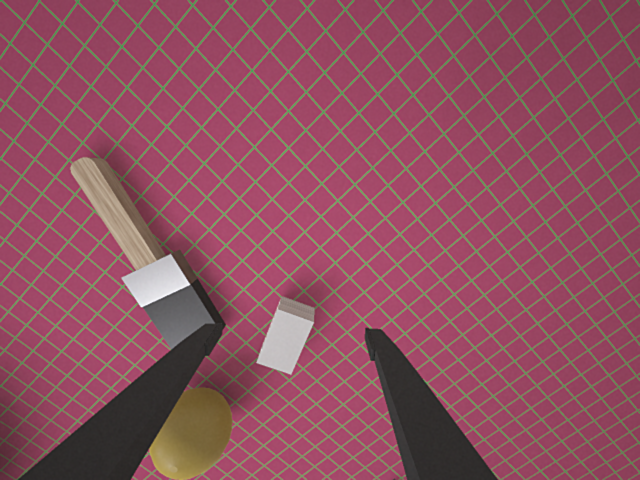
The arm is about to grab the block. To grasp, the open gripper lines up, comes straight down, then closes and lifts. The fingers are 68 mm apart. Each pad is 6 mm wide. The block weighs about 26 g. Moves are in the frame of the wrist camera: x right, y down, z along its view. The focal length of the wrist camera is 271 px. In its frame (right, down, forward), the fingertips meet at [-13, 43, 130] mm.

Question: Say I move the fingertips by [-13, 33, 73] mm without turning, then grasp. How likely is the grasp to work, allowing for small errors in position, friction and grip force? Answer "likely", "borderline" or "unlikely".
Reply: borderline

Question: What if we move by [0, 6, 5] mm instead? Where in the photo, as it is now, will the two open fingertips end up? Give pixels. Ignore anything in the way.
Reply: [226, 337] and [362, 341]

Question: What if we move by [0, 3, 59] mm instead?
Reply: [253, 304] and [350, 307]
